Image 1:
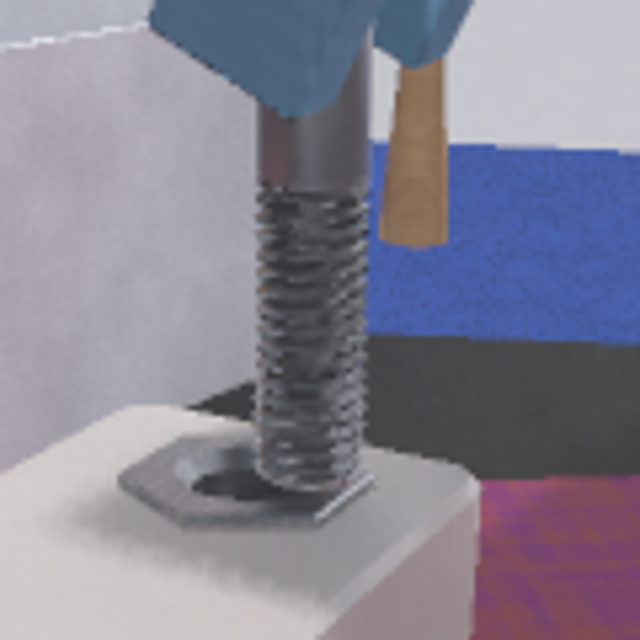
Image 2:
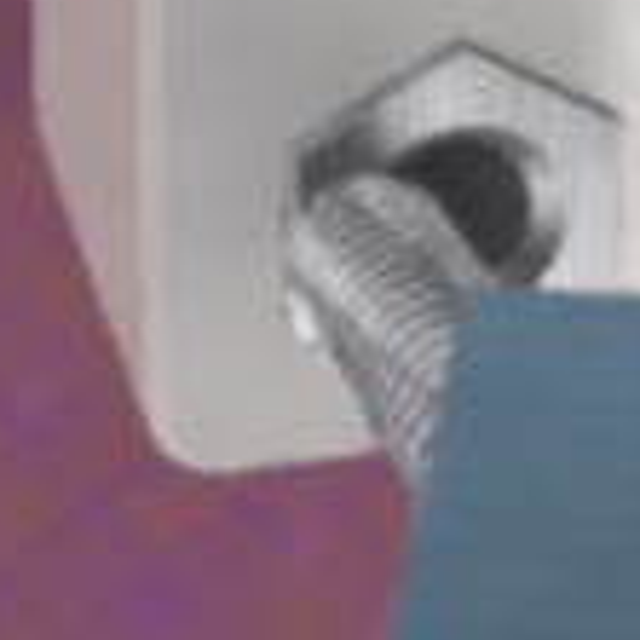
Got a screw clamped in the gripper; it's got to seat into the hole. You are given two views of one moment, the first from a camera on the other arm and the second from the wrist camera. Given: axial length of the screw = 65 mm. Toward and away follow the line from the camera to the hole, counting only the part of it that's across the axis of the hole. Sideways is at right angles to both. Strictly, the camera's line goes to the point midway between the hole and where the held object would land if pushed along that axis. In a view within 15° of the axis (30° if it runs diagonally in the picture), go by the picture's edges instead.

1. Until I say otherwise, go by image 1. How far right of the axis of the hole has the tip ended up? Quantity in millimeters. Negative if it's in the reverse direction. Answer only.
6.8

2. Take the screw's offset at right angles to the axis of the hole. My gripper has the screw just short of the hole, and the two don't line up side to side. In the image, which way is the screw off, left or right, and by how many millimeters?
Right, 6.8 mm

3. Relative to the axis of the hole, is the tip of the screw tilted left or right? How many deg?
right, 1 degree

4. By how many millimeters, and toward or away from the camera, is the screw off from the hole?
4.0 mm toward the camera.

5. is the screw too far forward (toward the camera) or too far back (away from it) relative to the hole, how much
too far forward, 4.0 mm

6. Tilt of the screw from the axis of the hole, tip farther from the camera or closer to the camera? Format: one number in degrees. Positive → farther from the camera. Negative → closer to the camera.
0
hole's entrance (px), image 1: (246, 472)
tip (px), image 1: (308, 470)
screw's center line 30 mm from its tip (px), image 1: (312, 192)
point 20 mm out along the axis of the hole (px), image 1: (249, 295)
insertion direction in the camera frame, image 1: [-0.04, 0.89, 0.45]
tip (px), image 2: (361, 248)
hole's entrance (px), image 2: (460, 229)
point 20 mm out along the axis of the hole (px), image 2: (562, 371)
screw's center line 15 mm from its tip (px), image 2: (431, 355)
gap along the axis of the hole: 2.0 mm
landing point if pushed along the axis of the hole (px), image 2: (353, 235)
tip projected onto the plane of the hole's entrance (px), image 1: (308, 487)

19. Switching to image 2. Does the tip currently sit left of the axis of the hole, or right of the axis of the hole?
left

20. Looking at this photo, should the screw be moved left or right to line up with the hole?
It should be moved right.
